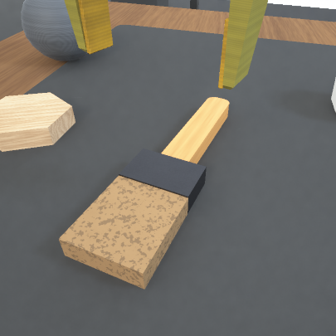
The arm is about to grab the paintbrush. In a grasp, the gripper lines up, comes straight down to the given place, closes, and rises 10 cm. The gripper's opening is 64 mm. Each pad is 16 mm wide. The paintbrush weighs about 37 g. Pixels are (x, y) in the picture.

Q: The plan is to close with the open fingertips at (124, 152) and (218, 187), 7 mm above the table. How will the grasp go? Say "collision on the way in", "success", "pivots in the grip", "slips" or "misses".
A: success
